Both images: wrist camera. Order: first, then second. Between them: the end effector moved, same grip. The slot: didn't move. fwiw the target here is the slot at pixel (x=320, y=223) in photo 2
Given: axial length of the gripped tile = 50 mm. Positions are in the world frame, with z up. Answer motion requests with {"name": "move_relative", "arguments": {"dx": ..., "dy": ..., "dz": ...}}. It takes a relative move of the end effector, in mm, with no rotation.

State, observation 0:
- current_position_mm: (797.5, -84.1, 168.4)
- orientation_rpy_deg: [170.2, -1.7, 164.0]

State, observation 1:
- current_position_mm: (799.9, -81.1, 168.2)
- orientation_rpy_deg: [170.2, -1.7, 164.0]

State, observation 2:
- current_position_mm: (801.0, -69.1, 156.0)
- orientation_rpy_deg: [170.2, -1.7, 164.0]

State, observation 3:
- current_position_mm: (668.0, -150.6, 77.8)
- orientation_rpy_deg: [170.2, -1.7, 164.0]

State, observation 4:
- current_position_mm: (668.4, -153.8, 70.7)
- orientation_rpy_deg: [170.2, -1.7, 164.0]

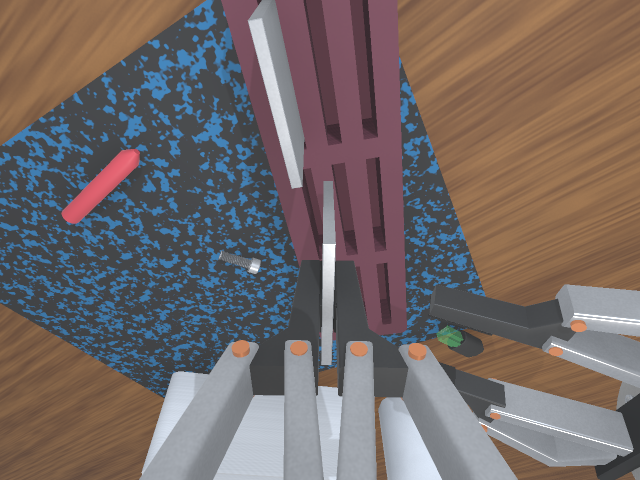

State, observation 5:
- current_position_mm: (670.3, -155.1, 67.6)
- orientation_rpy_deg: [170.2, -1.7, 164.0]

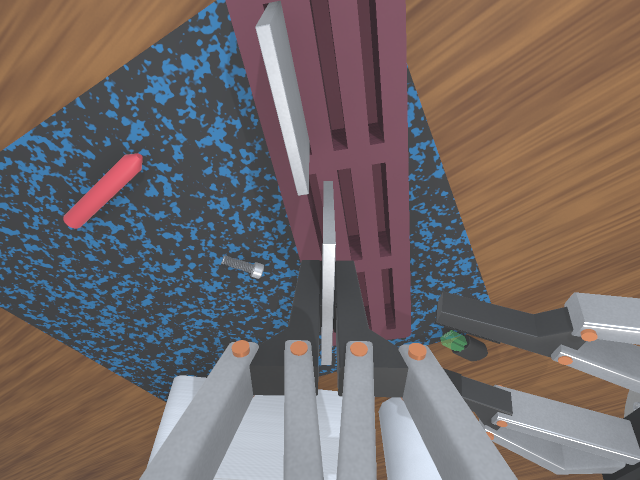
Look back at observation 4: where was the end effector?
(668.4, -153.8, 70.7)

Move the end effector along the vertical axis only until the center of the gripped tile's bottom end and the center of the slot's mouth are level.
{"name": "move_relative", "arguments": {"dx": 0.0, "dy": 0.0, "dz": -9.7}}

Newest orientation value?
[170.2, -1.7, 164.0]
